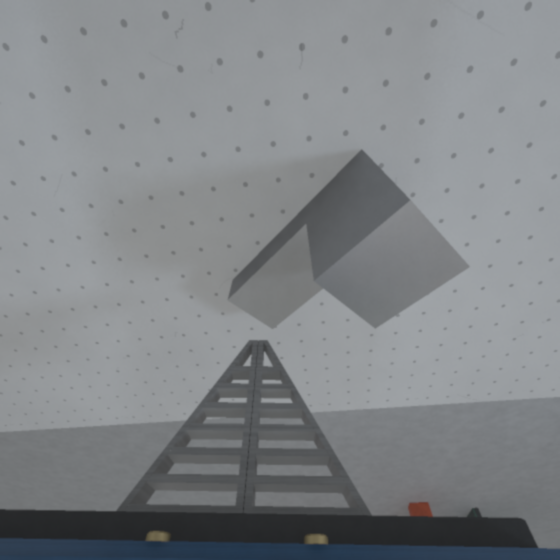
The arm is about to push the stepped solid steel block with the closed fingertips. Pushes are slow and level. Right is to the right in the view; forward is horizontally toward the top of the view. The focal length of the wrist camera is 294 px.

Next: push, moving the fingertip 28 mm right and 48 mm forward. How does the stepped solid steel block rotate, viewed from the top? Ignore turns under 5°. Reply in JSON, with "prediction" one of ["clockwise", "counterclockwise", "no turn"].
{"prediction": "clockwise"}

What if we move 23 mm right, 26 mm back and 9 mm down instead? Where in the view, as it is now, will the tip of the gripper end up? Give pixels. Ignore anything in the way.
[312, 367]

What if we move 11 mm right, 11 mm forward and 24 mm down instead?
[286, 285]

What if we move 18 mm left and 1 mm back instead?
[213, 345]

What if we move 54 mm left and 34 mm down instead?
[152, 290]

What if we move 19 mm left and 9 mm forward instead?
[207, 328]

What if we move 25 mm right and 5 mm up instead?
[324, 354]
